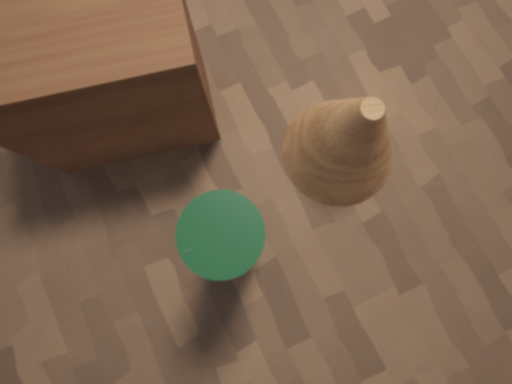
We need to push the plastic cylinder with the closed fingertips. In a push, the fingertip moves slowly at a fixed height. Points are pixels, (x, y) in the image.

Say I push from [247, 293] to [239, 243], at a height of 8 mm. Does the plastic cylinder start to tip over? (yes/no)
no
